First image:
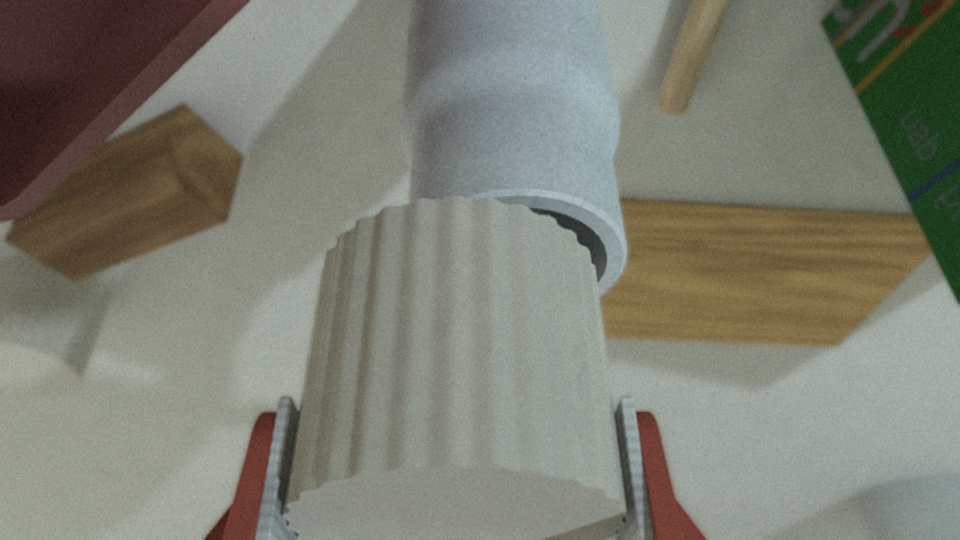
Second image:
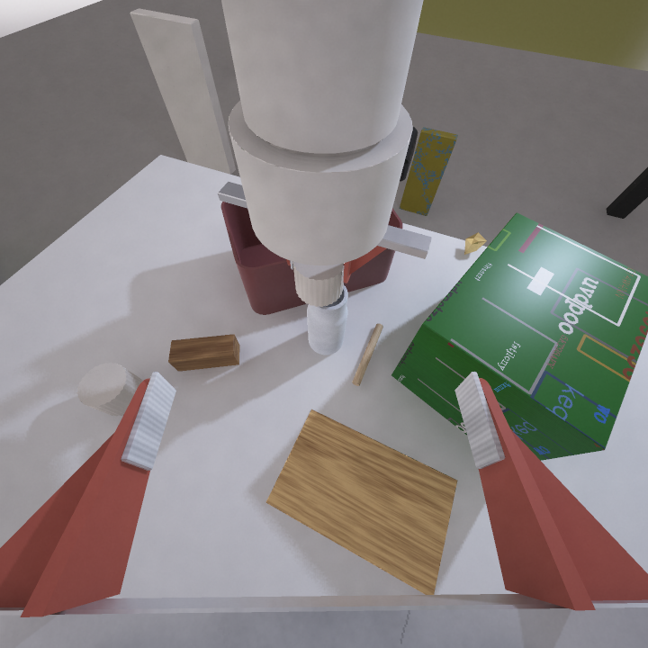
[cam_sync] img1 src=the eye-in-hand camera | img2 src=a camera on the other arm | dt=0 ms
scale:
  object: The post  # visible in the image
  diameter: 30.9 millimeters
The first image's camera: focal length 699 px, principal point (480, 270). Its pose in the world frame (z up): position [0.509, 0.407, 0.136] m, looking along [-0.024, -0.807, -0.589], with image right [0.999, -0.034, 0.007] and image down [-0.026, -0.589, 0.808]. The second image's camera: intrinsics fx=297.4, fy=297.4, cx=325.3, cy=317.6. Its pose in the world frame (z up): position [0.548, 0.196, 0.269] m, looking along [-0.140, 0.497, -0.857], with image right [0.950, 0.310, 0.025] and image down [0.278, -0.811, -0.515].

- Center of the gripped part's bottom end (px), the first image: (459, 287)
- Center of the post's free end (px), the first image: (515, 267)
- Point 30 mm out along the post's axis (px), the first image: (525, 479)
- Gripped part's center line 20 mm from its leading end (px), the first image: (457, 425)
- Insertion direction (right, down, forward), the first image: [-0.01, -0.81, 0.59]
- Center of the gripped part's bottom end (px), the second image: (319, 287)
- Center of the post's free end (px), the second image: (328, 293)
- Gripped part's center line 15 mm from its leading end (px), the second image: (319, 274)
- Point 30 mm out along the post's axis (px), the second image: (329, 268)
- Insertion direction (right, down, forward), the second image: [-0.02, 0.52, 0.86]
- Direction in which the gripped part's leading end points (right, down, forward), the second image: [-0.02, 0.52, 0.86]
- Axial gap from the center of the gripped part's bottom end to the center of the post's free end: 4 mm
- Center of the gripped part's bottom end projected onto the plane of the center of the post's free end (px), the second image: (319, 289)
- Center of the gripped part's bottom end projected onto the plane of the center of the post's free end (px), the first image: (459, 265)
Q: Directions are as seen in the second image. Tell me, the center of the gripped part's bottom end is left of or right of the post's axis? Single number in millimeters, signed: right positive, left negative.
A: -7
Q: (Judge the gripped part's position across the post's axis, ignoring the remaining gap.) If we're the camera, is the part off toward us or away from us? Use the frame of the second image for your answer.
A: away from us
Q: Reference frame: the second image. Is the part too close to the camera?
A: No.
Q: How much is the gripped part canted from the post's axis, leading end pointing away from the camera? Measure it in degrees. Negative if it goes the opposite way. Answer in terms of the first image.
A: 0
